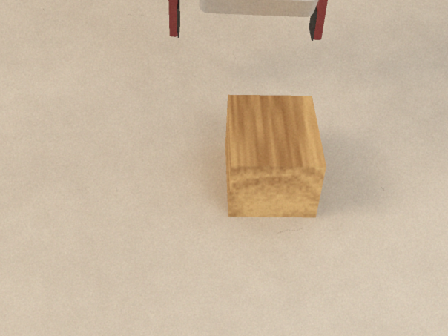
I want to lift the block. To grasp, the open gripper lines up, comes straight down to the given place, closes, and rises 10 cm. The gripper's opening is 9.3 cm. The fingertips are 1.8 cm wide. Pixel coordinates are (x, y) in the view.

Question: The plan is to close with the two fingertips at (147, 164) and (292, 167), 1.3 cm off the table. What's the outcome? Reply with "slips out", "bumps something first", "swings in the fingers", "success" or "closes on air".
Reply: bumps something first
